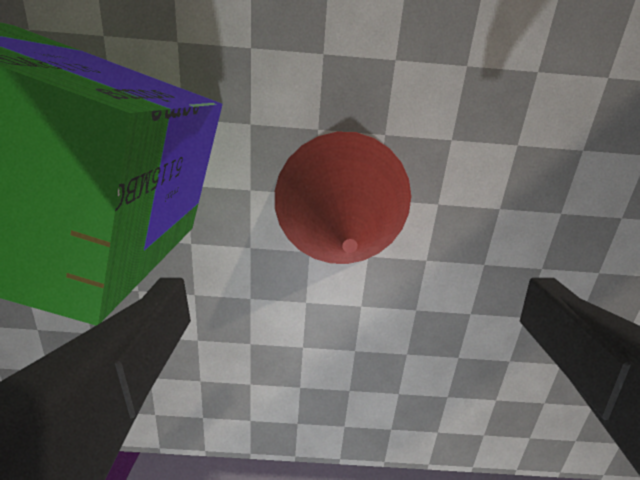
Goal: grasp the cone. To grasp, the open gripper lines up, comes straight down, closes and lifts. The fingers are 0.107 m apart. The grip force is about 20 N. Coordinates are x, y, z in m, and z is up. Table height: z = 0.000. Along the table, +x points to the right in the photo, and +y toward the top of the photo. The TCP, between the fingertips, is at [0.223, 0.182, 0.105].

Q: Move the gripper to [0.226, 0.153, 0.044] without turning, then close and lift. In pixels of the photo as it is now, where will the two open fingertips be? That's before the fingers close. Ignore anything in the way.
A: [244, 284] and [455, 284]

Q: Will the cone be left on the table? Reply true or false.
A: true

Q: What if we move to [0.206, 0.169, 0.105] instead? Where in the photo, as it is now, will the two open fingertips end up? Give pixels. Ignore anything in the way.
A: [143, 333] and [463, 334]

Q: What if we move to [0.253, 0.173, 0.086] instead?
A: [287, 293] and [573, 293]

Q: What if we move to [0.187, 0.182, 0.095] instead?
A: [94, 284] and [402, 284]

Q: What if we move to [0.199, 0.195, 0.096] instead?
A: [117, 250] and [443, 249]
